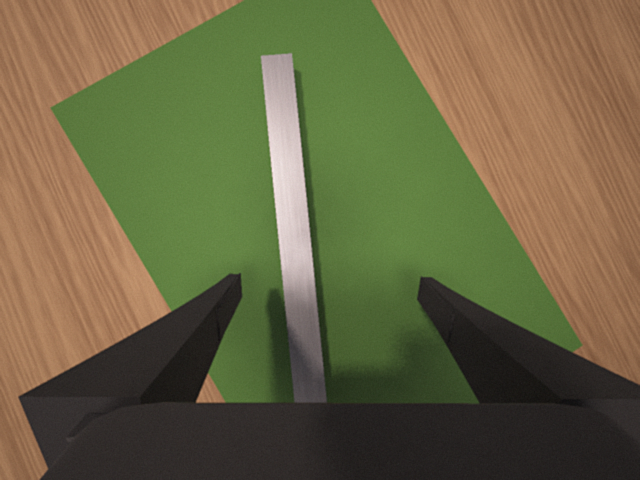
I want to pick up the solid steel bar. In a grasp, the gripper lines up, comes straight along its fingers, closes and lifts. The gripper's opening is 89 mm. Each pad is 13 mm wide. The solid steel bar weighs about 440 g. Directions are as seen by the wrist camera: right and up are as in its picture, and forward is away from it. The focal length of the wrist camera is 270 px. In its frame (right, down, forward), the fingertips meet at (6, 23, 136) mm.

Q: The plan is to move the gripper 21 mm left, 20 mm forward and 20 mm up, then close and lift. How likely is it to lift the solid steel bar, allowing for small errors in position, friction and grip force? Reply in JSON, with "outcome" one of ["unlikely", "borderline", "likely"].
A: {"outcome": "borderline"}

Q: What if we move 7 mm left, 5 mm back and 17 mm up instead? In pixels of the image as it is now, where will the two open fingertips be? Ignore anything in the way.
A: (223, 251) and (407, 254)

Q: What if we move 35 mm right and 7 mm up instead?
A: (312, 270) and (487, 273)

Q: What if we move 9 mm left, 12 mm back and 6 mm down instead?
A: (214, 303) and (407, 306)

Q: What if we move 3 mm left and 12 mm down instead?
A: (236, 309) and (413, 311)

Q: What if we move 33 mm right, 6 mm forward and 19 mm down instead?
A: (309, 319) and (477, 321)

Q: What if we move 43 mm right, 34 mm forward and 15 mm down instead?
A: (325, 300) and (466, 302)
